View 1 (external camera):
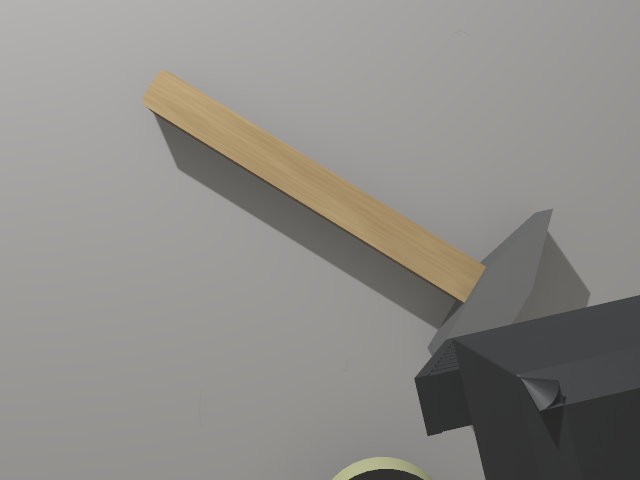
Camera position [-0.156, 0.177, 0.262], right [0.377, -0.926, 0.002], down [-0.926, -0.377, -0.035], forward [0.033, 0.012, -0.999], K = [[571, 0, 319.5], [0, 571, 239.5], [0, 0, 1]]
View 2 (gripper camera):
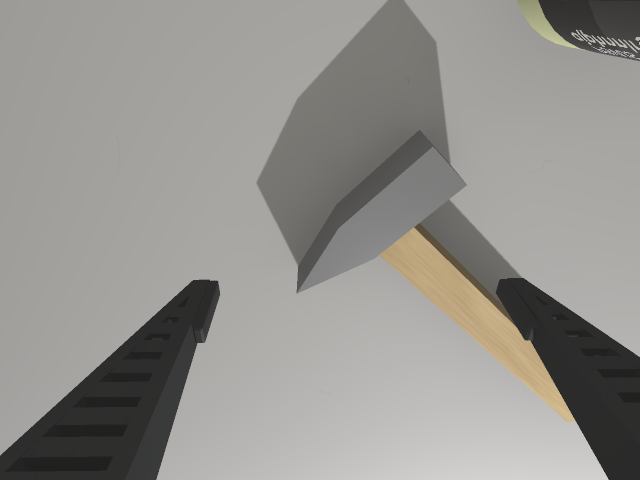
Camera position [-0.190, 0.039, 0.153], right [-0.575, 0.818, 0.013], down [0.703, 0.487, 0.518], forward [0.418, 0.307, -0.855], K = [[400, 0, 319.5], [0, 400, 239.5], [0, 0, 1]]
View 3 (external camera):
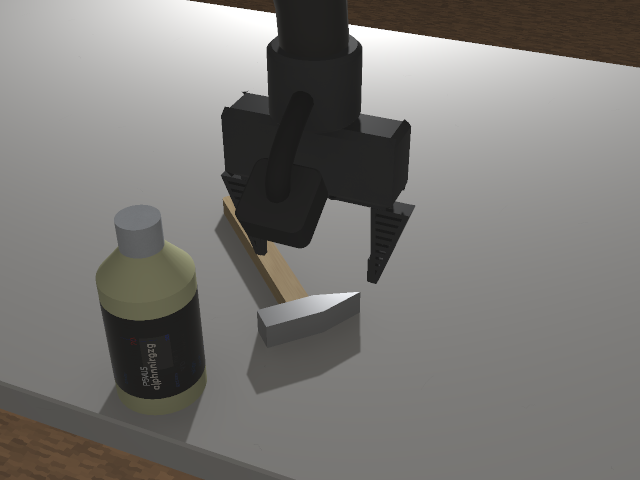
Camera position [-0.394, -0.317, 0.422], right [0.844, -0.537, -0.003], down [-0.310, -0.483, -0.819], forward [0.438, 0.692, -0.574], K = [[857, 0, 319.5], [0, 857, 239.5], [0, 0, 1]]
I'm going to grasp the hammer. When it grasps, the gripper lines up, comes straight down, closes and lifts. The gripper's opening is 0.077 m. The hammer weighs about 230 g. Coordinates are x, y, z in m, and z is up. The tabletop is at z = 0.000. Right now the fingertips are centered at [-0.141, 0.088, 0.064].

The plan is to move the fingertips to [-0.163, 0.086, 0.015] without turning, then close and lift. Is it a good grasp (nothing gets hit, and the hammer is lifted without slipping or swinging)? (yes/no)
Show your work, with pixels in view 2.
Open fingertips: [272, 158] and [486, 157]
Their height above the table: 0.015 m
Way in: clear.
The fingers overlap it by 0.006 m from their tips.
They only catch its edge, so the first finger pushes it aside.
Answer: no

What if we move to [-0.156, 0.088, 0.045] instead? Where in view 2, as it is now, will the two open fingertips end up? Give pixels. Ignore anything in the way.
[256, 213] and [508, 213]

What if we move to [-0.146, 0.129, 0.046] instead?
[344, 297] and [567, 296]
